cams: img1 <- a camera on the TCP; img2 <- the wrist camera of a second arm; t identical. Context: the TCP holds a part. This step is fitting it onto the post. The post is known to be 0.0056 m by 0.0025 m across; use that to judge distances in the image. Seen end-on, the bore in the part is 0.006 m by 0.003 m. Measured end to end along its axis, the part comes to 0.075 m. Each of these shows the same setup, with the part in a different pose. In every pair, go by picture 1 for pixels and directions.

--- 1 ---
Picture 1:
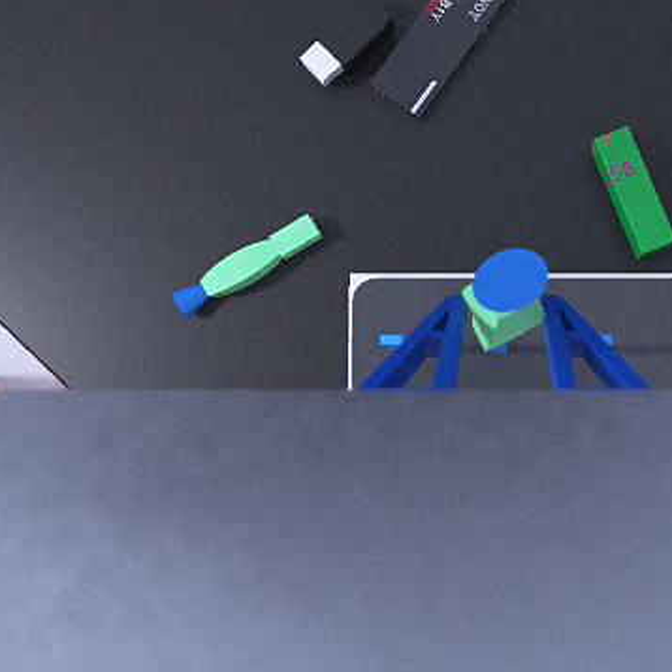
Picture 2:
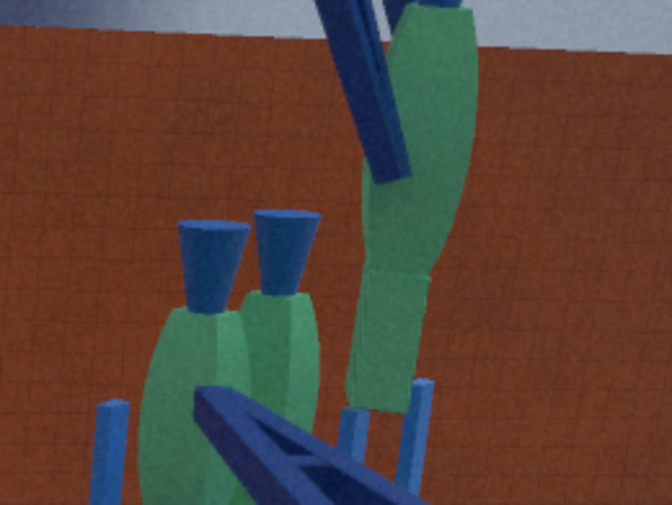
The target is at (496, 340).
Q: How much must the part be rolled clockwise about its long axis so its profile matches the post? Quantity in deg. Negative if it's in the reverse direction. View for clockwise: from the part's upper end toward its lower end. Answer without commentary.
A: 27
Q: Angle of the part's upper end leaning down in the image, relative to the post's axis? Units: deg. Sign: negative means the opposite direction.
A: -3
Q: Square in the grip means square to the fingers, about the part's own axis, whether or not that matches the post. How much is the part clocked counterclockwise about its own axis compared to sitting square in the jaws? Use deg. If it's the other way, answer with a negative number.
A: 27
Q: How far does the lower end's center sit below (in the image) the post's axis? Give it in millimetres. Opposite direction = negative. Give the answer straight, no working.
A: -3.1

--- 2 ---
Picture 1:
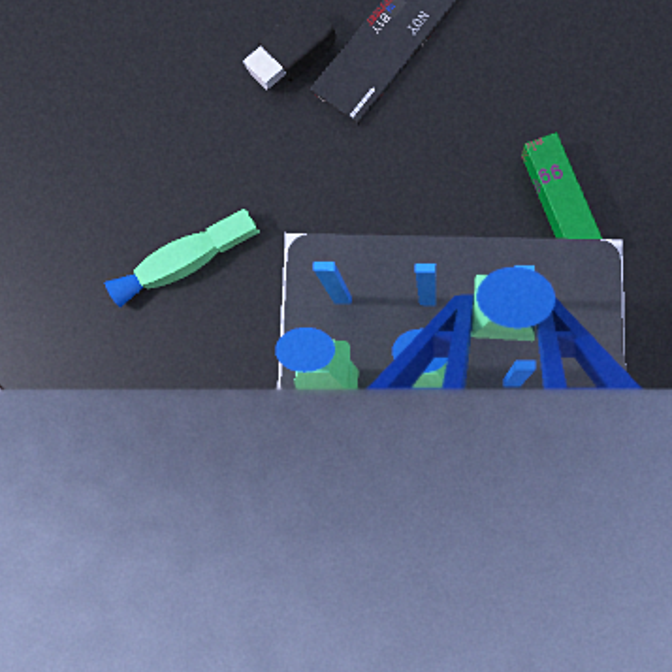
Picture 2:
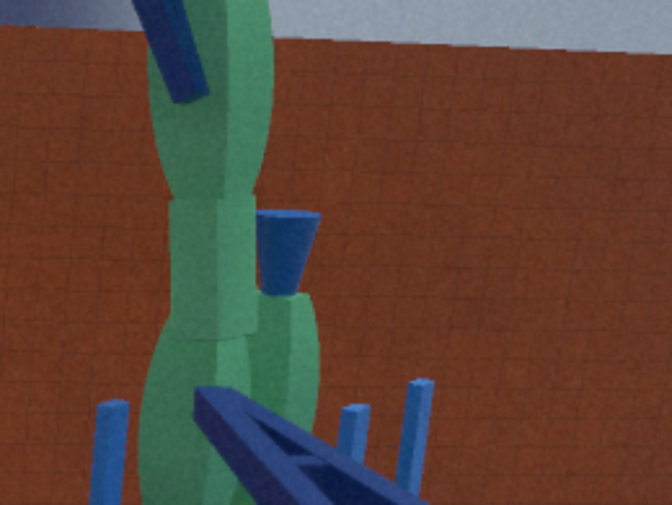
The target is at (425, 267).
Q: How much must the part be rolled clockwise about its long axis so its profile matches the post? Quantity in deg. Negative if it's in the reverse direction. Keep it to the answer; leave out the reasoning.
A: -3
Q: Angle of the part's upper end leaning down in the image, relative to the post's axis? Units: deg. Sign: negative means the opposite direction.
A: 7
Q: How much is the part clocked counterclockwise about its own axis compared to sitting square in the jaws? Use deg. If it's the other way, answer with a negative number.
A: -4
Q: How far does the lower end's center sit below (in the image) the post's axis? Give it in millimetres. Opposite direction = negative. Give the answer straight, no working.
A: 16.1

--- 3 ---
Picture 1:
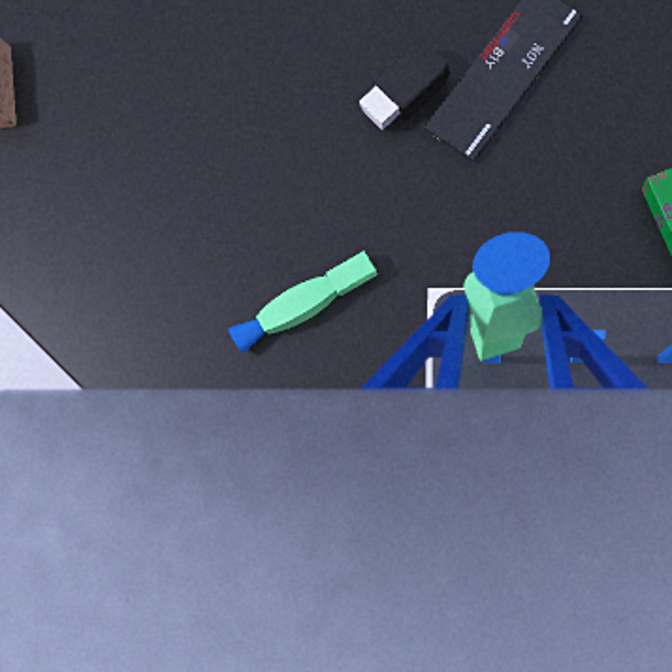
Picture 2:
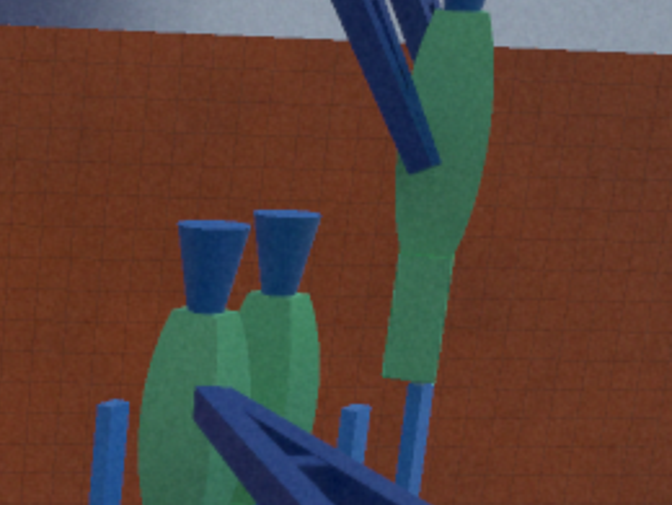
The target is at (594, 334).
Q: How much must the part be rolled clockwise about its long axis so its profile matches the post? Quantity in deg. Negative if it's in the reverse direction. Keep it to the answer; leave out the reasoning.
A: 18
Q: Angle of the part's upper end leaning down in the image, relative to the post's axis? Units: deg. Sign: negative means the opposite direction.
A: -2
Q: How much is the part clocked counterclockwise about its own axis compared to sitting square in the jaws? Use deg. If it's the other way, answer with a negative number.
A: 18
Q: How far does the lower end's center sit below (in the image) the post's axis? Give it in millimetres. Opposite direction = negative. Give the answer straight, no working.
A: 1.6

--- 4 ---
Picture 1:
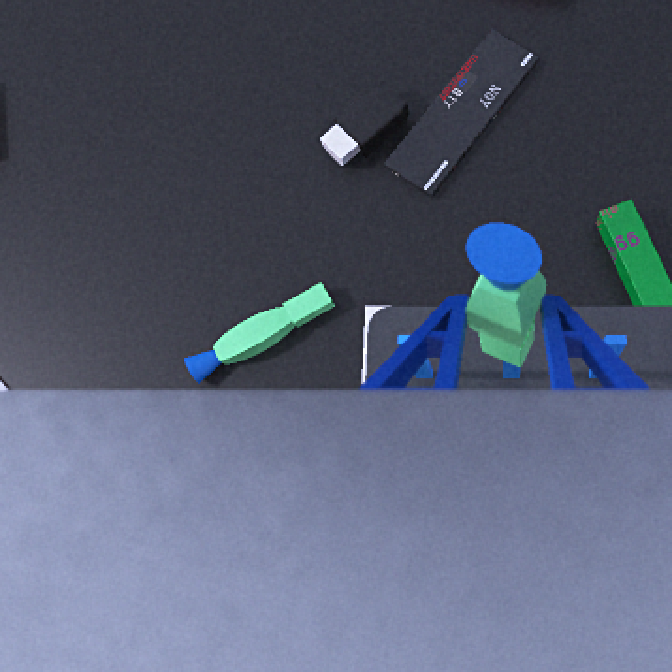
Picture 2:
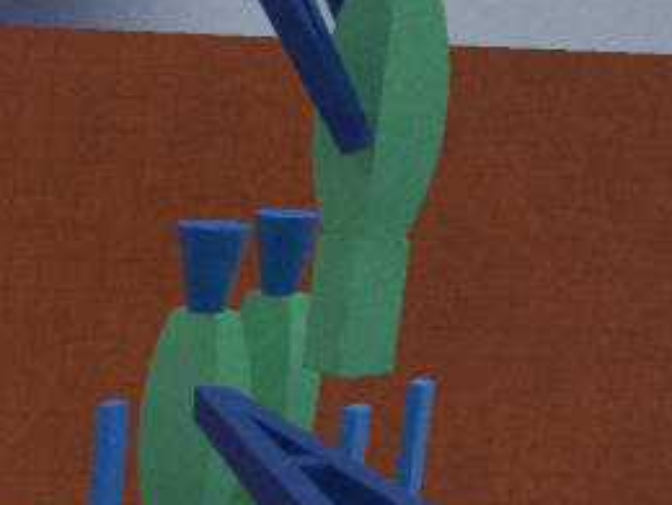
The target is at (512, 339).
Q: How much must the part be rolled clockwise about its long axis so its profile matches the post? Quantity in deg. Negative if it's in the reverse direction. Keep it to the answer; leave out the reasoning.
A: -24
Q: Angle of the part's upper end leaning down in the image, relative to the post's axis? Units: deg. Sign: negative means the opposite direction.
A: 0
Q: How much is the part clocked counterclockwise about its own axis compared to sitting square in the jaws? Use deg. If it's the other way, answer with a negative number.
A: -24
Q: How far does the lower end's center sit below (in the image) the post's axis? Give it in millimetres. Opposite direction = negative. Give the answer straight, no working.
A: 2.8

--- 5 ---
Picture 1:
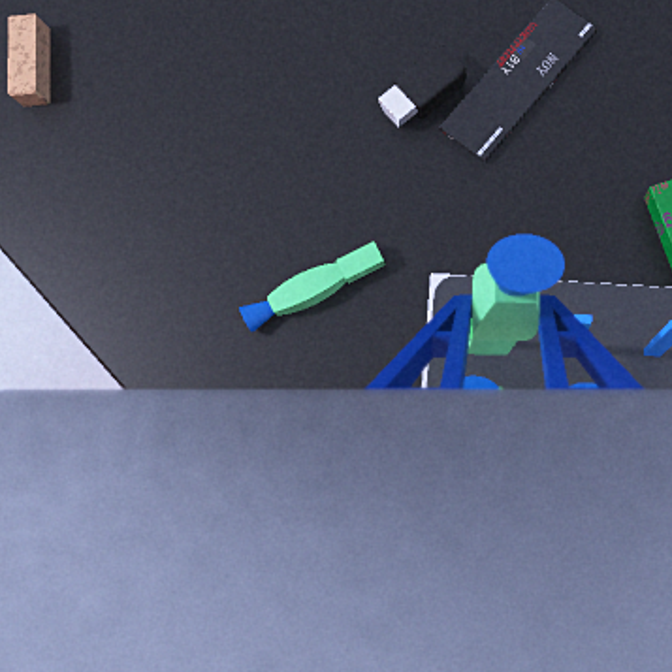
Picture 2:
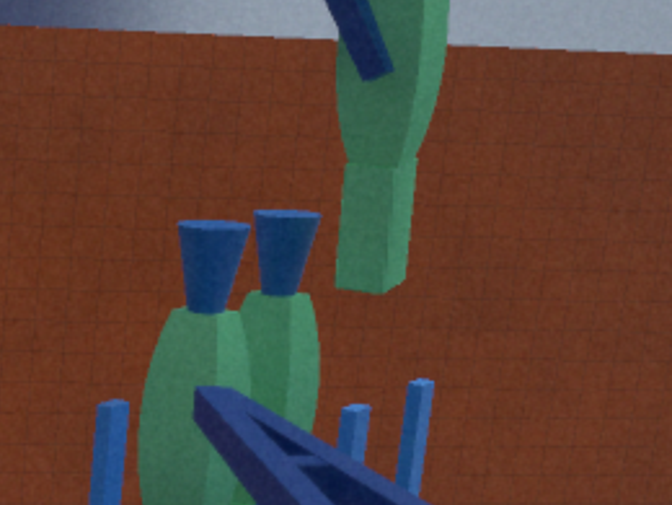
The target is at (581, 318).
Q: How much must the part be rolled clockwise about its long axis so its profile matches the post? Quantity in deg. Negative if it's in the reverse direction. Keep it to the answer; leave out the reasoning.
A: 3
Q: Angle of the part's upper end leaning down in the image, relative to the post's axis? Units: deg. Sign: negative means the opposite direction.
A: 0
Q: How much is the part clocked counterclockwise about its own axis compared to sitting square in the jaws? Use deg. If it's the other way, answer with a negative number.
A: 0
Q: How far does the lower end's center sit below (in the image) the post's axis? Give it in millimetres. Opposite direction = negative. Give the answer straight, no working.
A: 8.8

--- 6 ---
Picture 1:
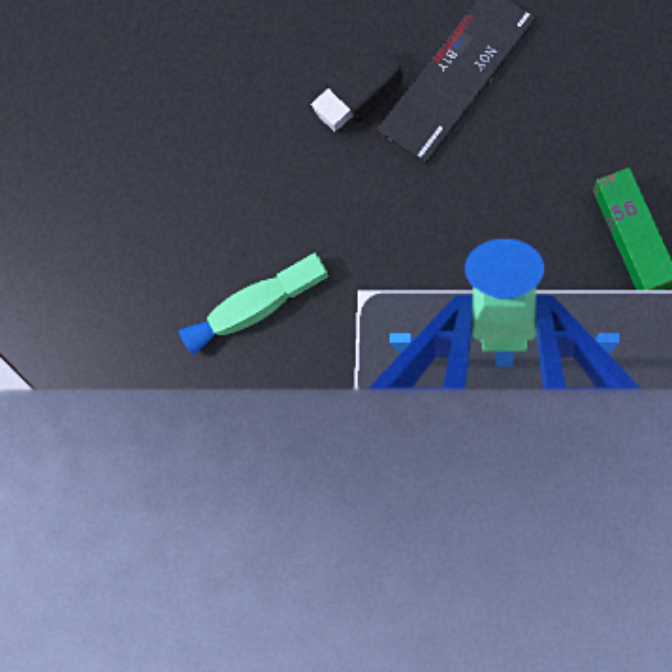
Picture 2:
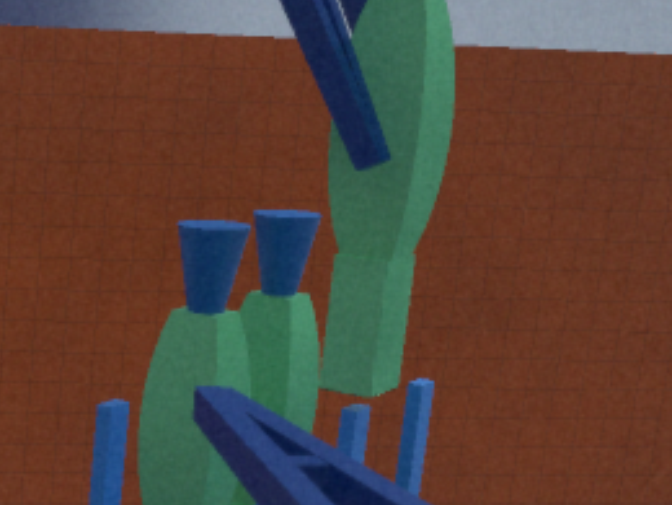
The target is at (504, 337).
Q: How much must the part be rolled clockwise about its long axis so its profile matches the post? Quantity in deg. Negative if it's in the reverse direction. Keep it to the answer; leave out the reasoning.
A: 0
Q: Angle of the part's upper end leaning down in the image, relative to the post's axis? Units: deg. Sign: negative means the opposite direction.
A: 0
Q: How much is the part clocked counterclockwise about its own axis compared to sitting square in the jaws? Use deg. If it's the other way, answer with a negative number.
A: 0
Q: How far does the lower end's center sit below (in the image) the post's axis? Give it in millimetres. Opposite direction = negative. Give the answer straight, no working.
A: 0.0
